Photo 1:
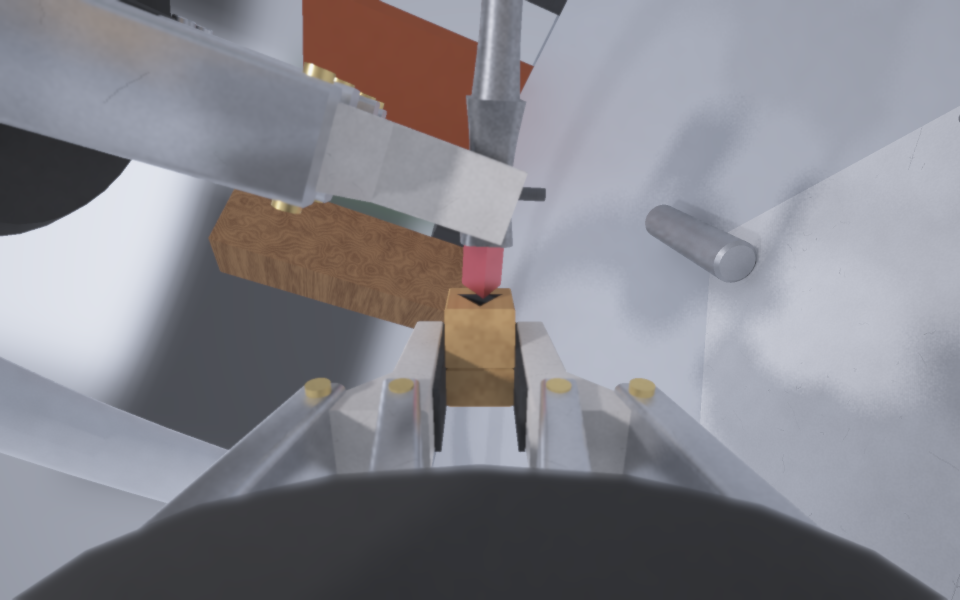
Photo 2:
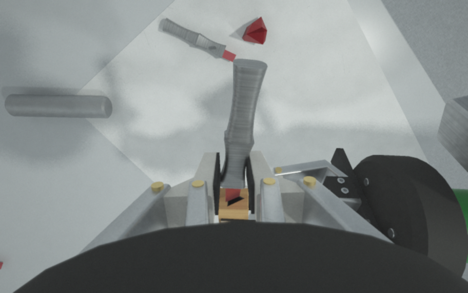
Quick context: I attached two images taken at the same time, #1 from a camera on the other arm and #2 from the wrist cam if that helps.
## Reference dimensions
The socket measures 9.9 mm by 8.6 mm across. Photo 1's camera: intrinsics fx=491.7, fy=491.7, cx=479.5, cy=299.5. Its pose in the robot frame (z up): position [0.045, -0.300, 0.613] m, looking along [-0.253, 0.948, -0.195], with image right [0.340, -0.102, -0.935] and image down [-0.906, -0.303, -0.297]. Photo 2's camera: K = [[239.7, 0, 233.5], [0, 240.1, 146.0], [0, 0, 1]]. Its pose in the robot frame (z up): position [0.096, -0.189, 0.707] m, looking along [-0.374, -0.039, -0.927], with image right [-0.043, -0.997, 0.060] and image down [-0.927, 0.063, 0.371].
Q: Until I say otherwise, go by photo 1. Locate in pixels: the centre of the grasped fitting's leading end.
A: (482, 289)
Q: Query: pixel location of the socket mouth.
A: (480, 297)
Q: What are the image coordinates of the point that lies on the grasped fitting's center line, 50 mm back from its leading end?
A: (498, 51)
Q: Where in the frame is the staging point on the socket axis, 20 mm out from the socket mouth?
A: (480, 211)
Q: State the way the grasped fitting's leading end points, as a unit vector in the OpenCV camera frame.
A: [-0.06, 0.90, 0.42]
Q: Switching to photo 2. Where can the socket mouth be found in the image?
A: (233, 198)
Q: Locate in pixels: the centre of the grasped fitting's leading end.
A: (230, 195)
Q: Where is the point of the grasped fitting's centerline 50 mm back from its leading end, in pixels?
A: (241, 122)
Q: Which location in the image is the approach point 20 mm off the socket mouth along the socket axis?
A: (232, 175)
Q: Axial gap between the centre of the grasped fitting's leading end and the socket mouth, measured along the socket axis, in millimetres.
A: 1.5 mm
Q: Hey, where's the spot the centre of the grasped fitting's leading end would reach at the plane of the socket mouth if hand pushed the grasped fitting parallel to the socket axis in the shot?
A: (230, 197)
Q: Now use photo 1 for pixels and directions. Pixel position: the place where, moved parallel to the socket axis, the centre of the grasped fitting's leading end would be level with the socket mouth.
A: (482, 295)
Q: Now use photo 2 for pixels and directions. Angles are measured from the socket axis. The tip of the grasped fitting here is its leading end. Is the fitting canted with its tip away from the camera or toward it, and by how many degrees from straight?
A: Tip toward the camera, 3°
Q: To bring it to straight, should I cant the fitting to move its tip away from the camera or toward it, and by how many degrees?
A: Tip away from the camera, 3°
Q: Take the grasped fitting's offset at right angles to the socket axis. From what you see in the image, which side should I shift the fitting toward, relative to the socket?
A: The right
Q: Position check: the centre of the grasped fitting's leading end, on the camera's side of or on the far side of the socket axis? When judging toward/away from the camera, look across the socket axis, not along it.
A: Far side
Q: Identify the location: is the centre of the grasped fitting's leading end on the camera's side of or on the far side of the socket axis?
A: Far side
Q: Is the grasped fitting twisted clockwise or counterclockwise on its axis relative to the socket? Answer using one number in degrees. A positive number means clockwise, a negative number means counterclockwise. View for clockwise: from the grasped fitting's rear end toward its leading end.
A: -3
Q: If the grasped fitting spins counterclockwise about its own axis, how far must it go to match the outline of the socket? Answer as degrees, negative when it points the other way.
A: -3
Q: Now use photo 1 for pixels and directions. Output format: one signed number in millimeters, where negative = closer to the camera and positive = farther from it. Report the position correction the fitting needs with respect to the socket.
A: -1.9
